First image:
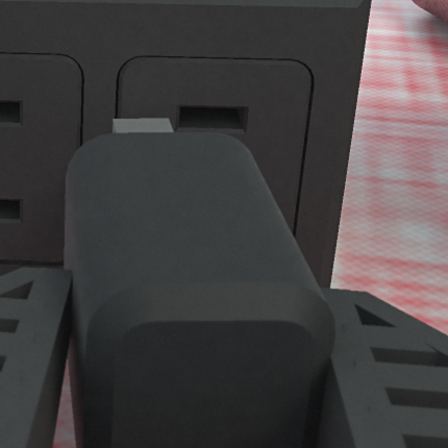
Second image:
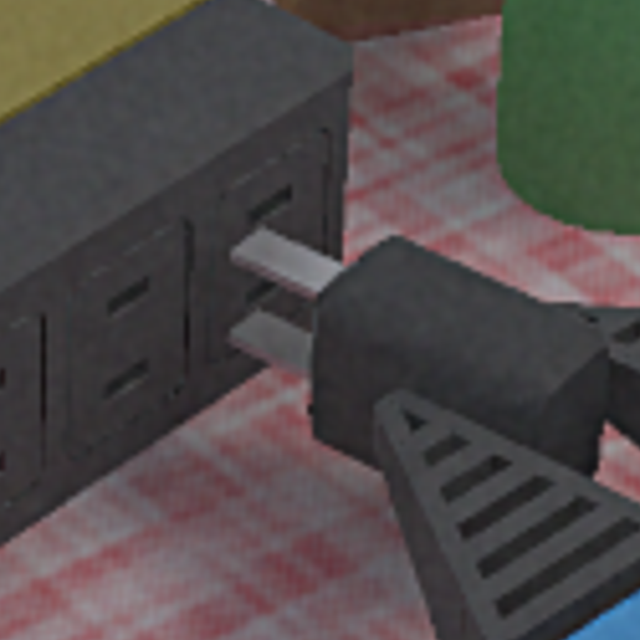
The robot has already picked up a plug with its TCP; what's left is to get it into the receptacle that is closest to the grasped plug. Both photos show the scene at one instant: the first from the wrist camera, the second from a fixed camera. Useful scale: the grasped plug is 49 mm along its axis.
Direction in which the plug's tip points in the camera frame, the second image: [-0.80, -0.37, 0.47]
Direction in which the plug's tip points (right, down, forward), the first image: [-0.01, -0.45, 0.89]
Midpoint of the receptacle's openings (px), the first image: [207, 169]
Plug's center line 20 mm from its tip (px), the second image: [374, 346]
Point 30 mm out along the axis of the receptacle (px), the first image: [230, 301]
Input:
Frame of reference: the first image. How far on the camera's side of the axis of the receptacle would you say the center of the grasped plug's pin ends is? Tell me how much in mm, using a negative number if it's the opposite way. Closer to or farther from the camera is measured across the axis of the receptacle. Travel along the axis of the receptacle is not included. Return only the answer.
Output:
2
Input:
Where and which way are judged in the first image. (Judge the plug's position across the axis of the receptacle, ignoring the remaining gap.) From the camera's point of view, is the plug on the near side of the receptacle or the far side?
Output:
The near side.
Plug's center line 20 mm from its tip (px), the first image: [159, 257]
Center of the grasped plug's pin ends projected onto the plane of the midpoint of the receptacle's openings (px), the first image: [137, 164]
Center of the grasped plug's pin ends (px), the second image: [241, 284]
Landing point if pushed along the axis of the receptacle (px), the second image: [225, 274]
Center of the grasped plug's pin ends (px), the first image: [137, 174]
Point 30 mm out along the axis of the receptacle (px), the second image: [453, 351]
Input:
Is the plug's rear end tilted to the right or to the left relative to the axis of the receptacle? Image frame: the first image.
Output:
Right
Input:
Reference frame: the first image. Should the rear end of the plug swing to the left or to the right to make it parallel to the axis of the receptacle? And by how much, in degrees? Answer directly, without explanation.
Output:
5° left
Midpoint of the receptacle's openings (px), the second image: [269, 247]
